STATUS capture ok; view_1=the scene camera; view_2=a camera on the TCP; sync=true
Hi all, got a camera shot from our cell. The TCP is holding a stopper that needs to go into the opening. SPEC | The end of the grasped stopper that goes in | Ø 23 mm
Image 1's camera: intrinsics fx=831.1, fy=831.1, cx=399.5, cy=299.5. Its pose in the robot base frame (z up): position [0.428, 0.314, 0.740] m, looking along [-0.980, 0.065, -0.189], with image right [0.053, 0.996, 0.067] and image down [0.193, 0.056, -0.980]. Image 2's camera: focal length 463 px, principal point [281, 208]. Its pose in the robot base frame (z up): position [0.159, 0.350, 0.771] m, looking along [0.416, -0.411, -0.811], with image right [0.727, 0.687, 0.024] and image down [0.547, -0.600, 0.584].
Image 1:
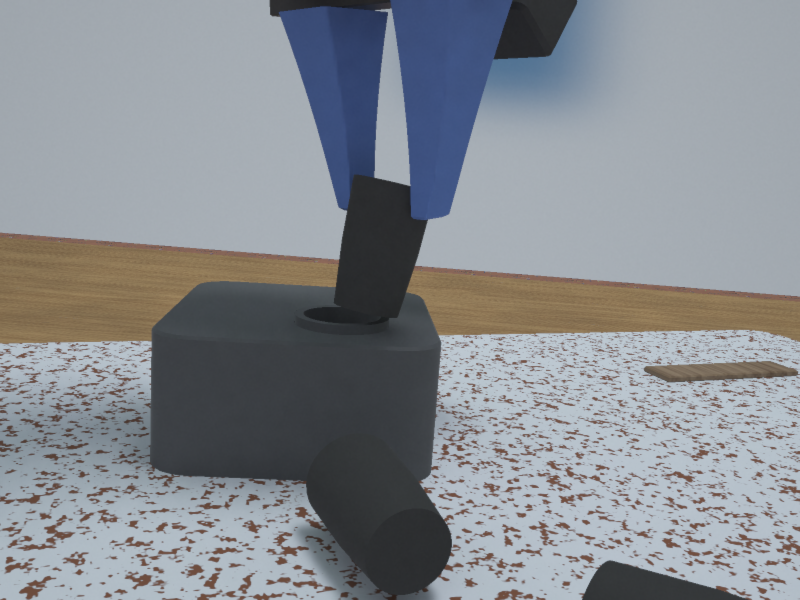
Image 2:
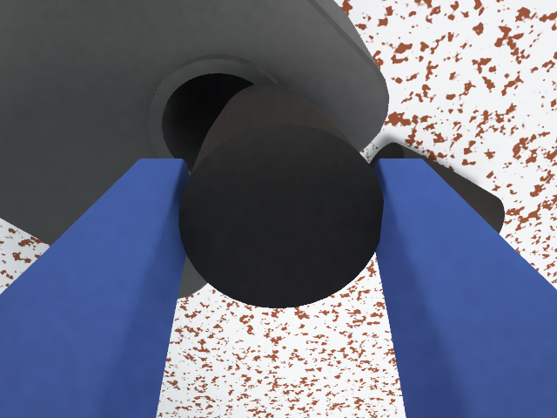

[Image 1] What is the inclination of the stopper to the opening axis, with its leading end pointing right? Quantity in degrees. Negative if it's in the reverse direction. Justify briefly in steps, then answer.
Leading end at [365, 309]
30 mm back along its center line: [388, 210]
If it were straight, that would be at [372, 208]
The difference has a component of 16.8 px right
At about 3.43 px/mm, that's 16.8 / 3.43 = 4.9 mm
Its rear end leans asin(4.9 / 30) = 9° that way, so its leading end points left
So: -9
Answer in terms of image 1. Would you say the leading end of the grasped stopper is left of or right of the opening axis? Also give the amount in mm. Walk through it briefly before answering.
Leading end at [365, 309], opening at [342, 314]
Gap along the axis ≈ 3.2 mm
Pushed straight in, it lands at [365, 320]
Its miss has a component of 23.3 px right
Scale that way ≈ 3.33 px/mm
Offset = 23.3 / 3.33 = 7.0 mm
So: right, 7.0 mm
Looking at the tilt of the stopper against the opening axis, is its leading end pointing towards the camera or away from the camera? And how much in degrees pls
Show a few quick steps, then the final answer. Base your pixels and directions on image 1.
If it were straight, the stopper would be seen about 78° from end-on
It's seen about 84° from end-on
Its rear end leans 84 - 78 = 6° away from the camera, so its leading end points towards the camera
So: towards, 6°
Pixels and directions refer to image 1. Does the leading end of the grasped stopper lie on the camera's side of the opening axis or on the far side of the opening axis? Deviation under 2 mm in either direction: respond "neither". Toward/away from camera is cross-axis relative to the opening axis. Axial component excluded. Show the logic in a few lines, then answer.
Image 1: leading end at [365, 309], opening at [342, 314]
Image 2: leading end at [268, 134], opening at [221, 131]
Let g be the gap along the axis, d the offset away from image 1's camera, and s the offset to the right in image 1
s ≈ 7.0 mm
In image 1 it looks 1.9 mm out along the axis: 0.98 g + 0.21 d = 1.9
In image 2 it looks 8.7 mm across the axis (right is positive): -0.86 d + 0.51 s = 8.7
Solving: g = 3.2 mm, d = -6.0 mm
So: camera's side
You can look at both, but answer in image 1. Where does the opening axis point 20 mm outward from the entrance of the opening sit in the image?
[345, 249]
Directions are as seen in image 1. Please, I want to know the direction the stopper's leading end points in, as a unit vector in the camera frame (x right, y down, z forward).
[-0.23, 0.97, 0.09]
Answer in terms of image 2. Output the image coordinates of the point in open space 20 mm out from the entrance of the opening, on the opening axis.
[212, 186]
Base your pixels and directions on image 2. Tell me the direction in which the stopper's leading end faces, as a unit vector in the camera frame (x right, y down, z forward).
[-0.07, -0.43, 0.90]
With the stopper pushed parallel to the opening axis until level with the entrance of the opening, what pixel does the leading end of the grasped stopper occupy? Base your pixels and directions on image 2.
[268, 127]
